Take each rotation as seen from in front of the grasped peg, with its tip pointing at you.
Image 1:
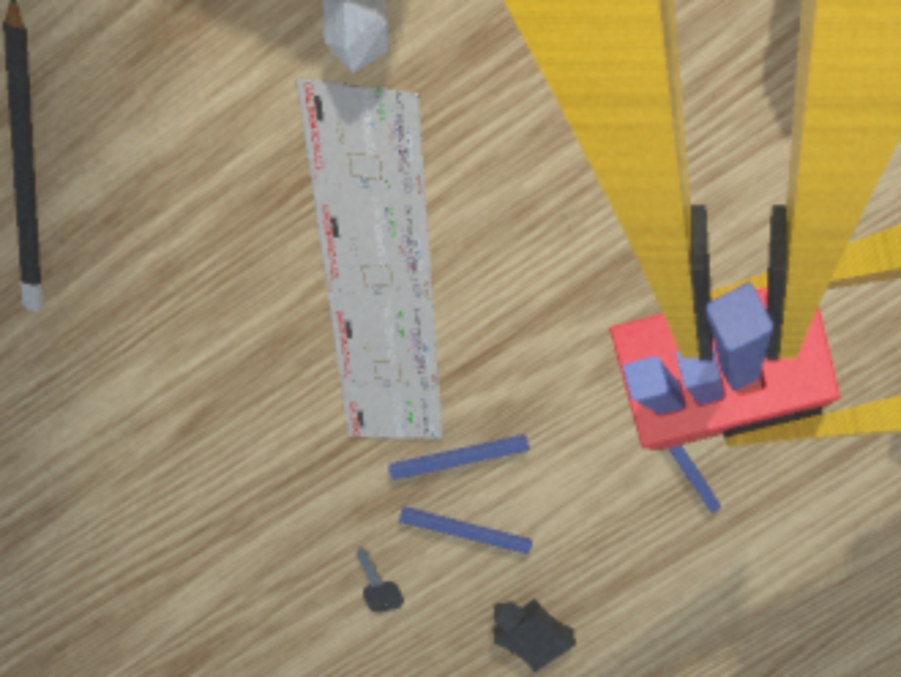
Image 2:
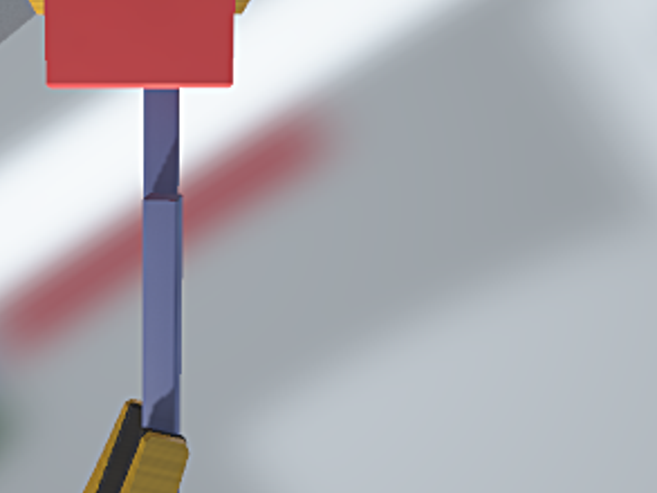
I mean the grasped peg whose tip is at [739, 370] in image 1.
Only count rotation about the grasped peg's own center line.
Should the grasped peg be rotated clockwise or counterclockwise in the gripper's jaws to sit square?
counterclockwise
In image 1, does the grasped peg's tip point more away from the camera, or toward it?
away
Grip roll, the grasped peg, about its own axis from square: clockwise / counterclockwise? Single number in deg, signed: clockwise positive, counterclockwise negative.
27.1
